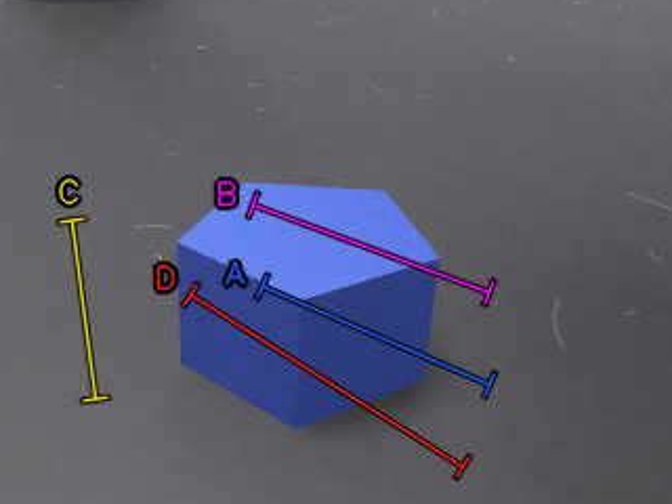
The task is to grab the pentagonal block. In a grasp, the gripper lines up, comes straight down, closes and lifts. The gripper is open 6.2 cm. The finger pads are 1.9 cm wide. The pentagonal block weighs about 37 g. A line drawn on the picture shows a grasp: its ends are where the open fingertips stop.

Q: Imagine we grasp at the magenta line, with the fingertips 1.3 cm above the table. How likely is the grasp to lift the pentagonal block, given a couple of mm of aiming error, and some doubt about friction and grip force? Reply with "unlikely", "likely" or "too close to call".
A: unlikely
